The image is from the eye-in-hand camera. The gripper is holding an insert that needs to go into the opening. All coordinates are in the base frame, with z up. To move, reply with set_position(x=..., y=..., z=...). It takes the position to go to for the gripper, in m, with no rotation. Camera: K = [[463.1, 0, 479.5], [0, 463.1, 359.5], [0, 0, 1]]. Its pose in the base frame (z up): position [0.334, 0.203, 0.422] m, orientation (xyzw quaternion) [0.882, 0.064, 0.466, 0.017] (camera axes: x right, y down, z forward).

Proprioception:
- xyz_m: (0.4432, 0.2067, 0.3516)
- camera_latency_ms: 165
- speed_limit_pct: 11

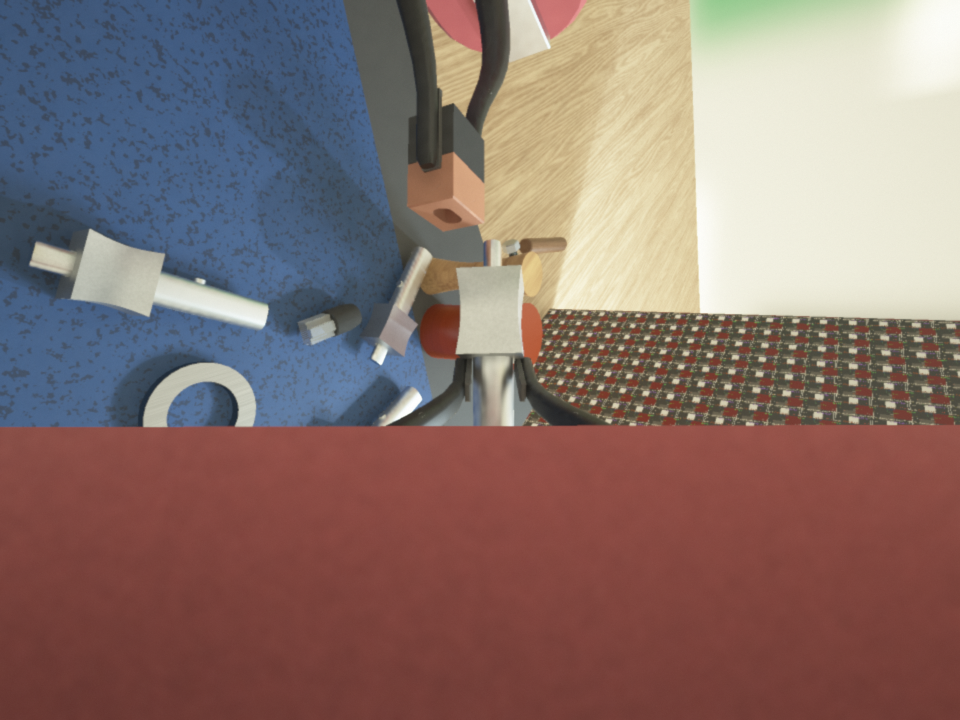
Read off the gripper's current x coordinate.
0.4432
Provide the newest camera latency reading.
165 ms
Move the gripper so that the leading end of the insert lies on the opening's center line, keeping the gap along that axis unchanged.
set_position(x=0.4257, y=0.2063, z=0.3490)
